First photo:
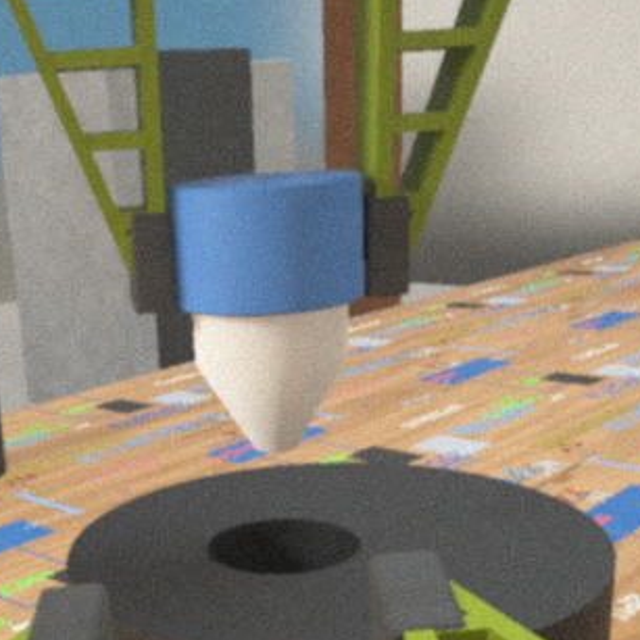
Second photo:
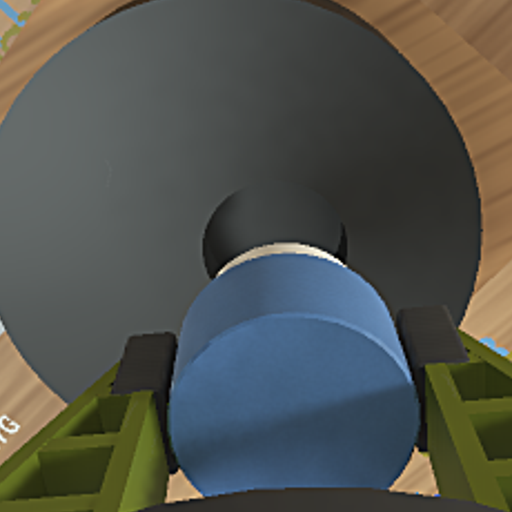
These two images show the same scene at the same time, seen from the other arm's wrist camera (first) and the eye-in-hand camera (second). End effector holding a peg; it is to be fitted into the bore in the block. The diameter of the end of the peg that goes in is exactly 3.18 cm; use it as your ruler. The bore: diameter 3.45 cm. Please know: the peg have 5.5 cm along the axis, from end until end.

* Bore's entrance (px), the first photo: (282, 544)
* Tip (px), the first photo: (276, 445)
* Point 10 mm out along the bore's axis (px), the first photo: (281, 502)
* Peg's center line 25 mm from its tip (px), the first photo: (270, 330)
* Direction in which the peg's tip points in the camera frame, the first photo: [0.08, 0.94, 0.35]
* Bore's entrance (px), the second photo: (274, 250)
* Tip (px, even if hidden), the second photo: (280, 281)
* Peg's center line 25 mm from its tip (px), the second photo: (285, 335)
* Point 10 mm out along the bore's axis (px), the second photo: (275, 266)
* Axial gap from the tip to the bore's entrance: 0.0239 m
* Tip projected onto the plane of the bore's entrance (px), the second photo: (278, 240)
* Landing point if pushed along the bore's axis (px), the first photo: (279, 549)

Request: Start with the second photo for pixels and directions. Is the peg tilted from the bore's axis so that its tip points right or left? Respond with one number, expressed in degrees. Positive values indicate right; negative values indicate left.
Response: -0.7

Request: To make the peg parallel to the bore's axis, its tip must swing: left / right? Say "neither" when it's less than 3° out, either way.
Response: neither

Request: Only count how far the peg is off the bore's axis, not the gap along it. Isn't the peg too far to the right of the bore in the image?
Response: Yes

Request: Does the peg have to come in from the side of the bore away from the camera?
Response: No

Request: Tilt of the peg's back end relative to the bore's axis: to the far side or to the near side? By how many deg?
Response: 0.2° to the near side

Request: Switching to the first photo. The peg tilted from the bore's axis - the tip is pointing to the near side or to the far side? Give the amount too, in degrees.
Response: 0.3° to the far side
